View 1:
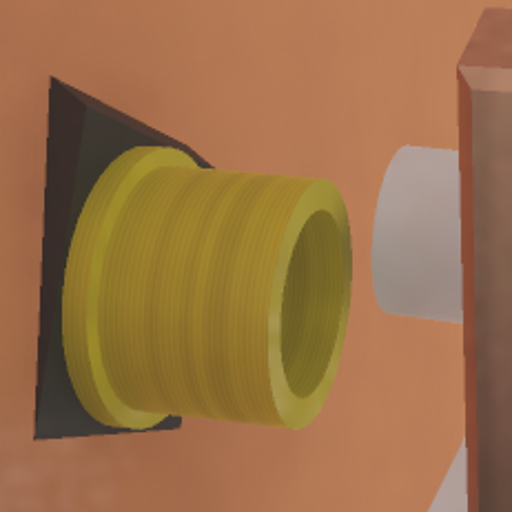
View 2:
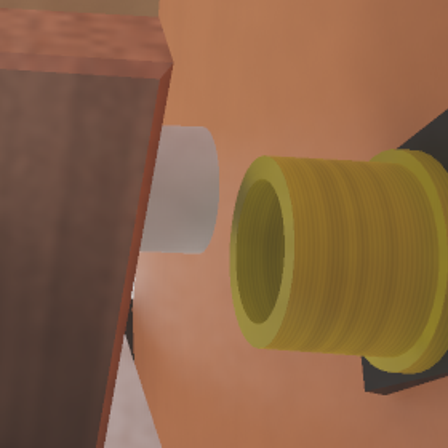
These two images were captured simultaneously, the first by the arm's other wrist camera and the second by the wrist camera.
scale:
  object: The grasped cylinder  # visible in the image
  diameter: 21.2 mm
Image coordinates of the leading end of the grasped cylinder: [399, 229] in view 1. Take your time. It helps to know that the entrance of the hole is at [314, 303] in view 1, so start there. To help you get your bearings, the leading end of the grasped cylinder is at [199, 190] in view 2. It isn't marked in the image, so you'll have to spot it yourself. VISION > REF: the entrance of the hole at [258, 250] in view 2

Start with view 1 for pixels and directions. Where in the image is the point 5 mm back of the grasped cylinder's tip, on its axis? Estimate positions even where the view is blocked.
[437, 234]
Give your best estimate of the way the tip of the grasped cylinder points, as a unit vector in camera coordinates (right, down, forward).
[-0.98, -0.11, 0.16]
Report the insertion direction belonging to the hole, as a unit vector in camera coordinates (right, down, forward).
[-0.99, -0.09, 0.12]
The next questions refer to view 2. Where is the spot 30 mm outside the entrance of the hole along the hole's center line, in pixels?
[54, 238]
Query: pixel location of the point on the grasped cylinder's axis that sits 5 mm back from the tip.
[168, 189]
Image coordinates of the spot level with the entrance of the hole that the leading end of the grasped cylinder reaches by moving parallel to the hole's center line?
[231, 192]
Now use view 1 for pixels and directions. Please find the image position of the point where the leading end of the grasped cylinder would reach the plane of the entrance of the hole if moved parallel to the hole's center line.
[357, 225]
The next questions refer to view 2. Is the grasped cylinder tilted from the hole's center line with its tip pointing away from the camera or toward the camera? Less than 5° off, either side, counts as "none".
none
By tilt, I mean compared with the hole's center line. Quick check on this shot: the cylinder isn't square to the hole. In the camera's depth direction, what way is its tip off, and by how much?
Away from the camera, 2.2°
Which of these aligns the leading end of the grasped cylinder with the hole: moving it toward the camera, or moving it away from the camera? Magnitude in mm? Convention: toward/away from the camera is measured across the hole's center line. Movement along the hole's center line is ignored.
toward, 15 mm
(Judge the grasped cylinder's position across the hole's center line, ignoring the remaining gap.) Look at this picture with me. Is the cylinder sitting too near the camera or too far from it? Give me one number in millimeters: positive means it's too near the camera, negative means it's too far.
-15 mm
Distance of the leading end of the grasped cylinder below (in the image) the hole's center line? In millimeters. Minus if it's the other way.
-9
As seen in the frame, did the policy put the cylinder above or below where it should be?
Above
